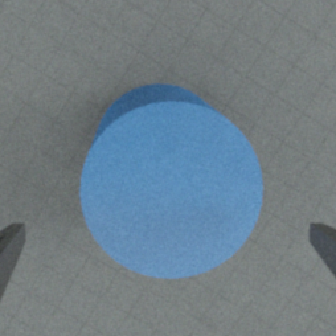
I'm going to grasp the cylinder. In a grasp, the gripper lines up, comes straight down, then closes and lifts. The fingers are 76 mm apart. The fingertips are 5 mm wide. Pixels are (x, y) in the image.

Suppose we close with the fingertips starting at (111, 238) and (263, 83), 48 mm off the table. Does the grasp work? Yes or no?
Yes
